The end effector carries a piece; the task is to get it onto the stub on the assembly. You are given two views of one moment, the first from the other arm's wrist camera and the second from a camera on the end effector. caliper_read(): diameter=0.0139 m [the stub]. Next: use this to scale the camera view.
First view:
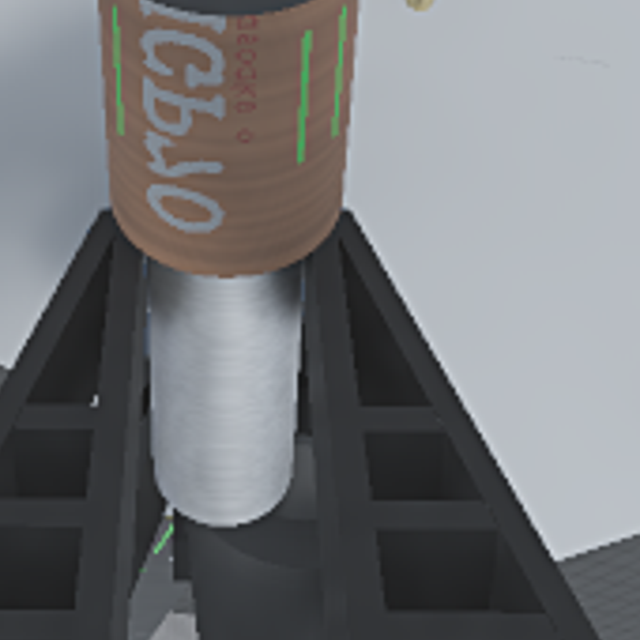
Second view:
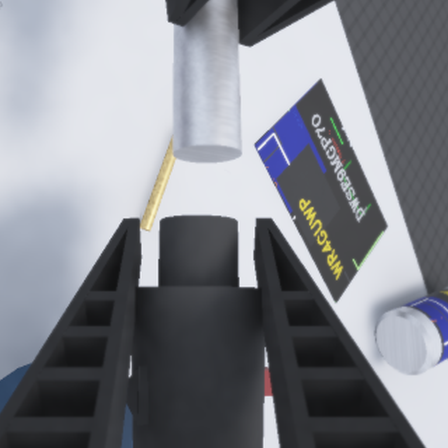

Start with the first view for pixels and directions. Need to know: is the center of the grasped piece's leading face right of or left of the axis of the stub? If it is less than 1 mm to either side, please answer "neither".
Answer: Right
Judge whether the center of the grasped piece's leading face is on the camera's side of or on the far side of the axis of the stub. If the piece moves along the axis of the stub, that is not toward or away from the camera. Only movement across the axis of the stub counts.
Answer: Far side
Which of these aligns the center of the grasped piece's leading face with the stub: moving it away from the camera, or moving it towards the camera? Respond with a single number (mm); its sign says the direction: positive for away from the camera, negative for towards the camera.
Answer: -18.2
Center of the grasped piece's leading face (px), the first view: (306, 378)
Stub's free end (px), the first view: (223, 462)
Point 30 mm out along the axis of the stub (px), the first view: (221, 615)
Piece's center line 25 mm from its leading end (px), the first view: (298, 497)
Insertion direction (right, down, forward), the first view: [0.00, -0.78, -0.63]
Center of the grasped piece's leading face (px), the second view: (198, 220)
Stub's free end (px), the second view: (207, 154)
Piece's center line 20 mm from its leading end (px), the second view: (198, 312)
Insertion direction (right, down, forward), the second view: [0.00, -0.95, 0.30]
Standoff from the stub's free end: 10.1 mm
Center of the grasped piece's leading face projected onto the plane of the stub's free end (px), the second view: (198, 177)
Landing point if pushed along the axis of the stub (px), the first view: (310, 321)
